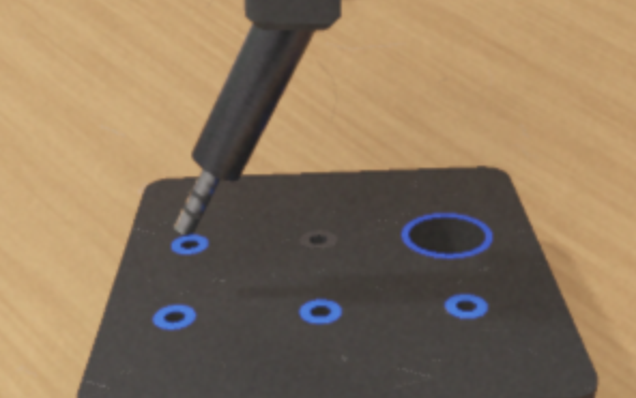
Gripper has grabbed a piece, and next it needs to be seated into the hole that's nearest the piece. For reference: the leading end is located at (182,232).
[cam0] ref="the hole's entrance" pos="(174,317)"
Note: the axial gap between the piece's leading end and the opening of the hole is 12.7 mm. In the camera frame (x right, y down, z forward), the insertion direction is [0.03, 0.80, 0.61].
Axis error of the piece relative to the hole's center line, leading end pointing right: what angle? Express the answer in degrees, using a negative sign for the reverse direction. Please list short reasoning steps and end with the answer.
Leading end at (182,232)
30 mm back along its center line: (258,79)
If it were straight, that would be at (157,57)
The difference has a component of 96.9 px right
At about 6.49 px/mm, that's 96.9 / 6.49 = 14.9 mm
Its rear end leans asin(14.9 / 30) = 30° that way, so its leading end points left
=> -30

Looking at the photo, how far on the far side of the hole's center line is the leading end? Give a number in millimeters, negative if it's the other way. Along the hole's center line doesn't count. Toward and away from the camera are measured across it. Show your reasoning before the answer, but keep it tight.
Leading end at (182,232), hole at (174,317)
Gap along the axis ≈ 12.7 mm
Pushed straight in, it lands at (192,293)
Its miss has a component of 20.8 px away from the camera
Scale that way ≈ 3.02 px/mm
Offset = 20.8 / 3.02 = 6.9 mm
=> 6.9
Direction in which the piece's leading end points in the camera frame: [-0.48, 0.72, 0.51]
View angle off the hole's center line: 57°
